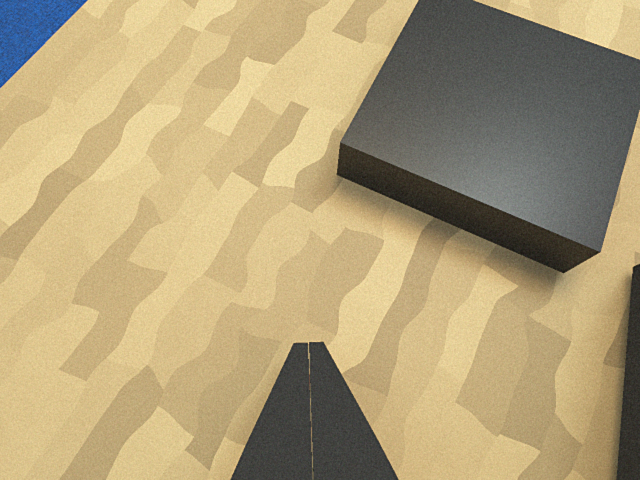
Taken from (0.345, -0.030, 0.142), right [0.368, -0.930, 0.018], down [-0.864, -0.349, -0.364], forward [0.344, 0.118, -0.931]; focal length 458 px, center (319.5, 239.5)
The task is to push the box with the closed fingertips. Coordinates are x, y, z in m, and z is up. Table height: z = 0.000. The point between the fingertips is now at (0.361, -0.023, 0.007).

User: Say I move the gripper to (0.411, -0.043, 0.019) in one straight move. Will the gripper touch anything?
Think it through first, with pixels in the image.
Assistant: Path of the gripper's tip: (308, 353) to (436, 213)
Height above the table: 0.007 m to 0.019 m
Nothing is in the way.
Answer: No

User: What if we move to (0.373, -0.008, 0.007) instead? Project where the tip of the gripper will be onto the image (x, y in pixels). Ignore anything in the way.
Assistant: (278, 297)
